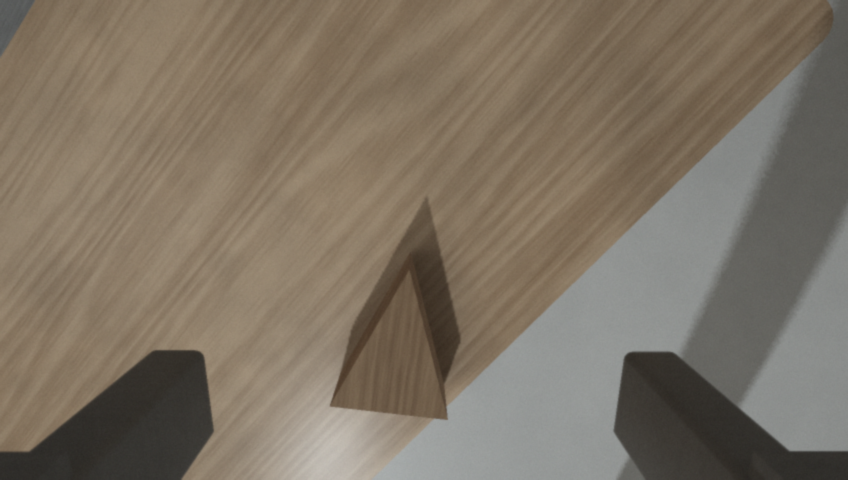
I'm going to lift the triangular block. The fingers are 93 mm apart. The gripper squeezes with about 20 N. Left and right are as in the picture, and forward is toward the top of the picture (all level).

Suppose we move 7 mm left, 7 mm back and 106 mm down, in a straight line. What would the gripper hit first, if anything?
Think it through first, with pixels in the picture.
Path of the gripper's tip: (415, 391) to (402, 272)
Height above the table: 127 mm to 21 mm
Nothing is in the way.
Answer: Nothing
